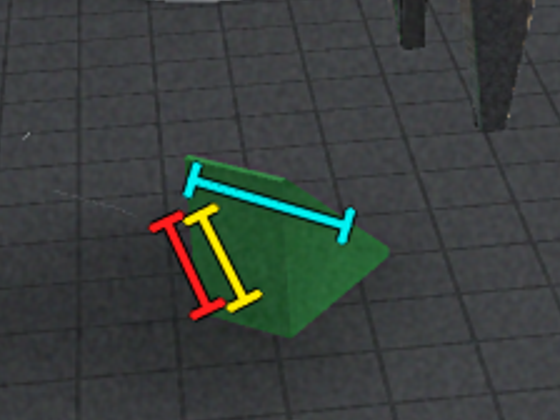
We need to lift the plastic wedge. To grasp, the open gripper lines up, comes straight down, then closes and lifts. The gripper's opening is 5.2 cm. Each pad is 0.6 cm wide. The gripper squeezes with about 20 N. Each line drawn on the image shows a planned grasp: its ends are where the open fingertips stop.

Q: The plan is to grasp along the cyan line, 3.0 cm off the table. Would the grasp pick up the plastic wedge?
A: Yes
